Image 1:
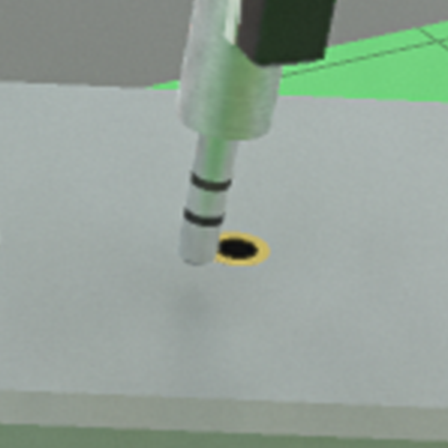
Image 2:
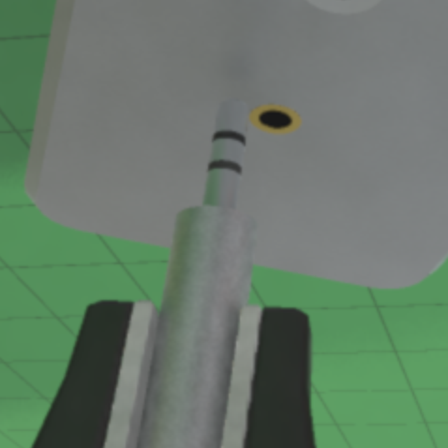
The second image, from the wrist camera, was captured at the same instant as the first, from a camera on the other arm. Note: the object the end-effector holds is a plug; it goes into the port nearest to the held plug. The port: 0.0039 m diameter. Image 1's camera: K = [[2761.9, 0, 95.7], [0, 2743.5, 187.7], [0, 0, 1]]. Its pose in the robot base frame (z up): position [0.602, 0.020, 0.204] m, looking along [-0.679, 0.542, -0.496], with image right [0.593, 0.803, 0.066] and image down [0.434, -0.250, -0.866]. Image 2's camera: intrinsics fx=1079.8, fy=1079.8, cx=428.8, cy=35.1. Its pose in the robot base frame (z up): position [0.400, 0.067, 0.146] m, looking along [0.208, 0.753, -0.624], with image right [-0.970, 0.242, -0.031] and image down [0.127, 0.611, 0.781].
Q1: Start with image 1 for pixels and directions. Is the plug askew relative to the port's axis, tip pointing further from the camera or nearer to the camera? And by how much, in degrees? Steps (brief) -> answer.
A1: Tip at (195, 258)
10 mm back along its center line: (214, 158)
If it were straight, that would be at (205, 159)
The difference has a component of 2.5 px further from the camera
At about 5.61 px/mm, that's 2.5 / 5.61 = 0.4 mm
Its back end leans asin(0.4 / 10) = 2° that way, so its tip points nearer to the camera
Final answer: 2° nearer
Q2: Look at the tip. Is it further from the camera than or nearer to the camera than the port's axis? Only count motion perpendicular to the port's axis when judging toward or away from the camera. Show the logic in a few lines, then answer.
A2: Image 1: tip at (195, 258), port at (236, 249)
Image 2: tip at (234, 103), port at (275, 119)
Let g be the gap along the axis, d the offset away from image 1's camera, and s the offset to the right in image 1
s ≈ -3.5 mm
In image 1 it looks -1.2 mm out along the axis: 0.86 g + 0.51 d = -1.2
In image 2 it looks -4.6 mm across the axis (right is positive): 0.96 d - 0.29 s = -4.6
Solving: g = 2.1 mm, d = -5.8 mm
Final answer: nearer
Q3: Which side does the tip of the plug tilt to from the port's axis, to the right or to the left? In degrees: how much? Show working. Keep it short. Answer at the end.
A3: Tip at (195, 258)
10 mm back along its center line: (214, 158)
If it were straight, that would be at (205, 159)
The difference has a component of 9.6 px to the right
At about 11.69 px/mm, that's 9.6 / 11.69 = 0.8 mm
Its back end leans asin(0.8 / 10) = 5° that way, so its tip points to the left
Final answer: 5° left
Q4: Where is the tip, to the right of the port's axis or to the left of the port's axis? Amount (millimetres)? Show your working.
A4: Tip at (195, 258), port at (236, 249)
Gap along the axis ≈ 2.1 mm
Pushed straight in, it lands at (193, 279)
Its miss has a component of 39.9 px to the left
Scale that way ≈ 11.29 px/mm
Offset = 39.9 / 11.29 = 3.5 mm
Final answer: 3.5 mm left
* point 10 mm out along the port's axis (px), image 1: (246, 152)
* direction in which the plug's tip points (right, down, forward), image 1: [-0.15, 0.88, 0.46]
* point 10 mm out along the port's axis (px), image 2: (264, 195)
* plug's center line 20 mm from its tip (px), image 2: (208, 278)
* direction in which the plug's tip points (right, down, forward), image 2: [0.03, -0.84, 0.55]
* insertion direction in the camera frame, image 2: [0.03, -0.78, 0.62]
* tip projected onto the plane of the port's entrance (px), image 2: (237, 88)
